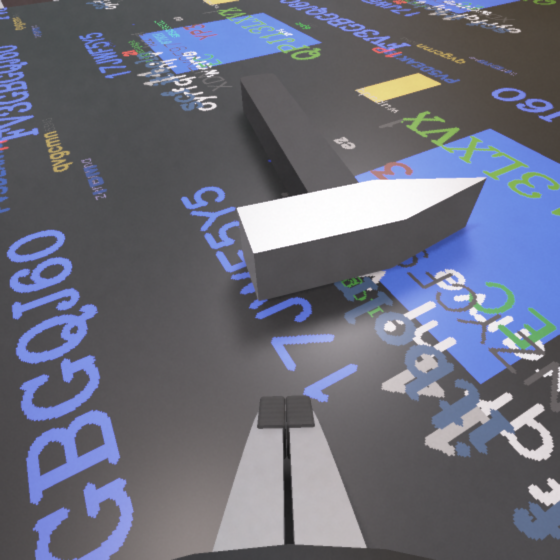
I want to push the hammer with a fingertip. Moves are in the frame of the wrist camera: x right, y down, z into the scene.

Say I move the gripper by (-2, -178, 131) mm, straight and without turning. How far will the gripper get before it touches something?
About 52 mm
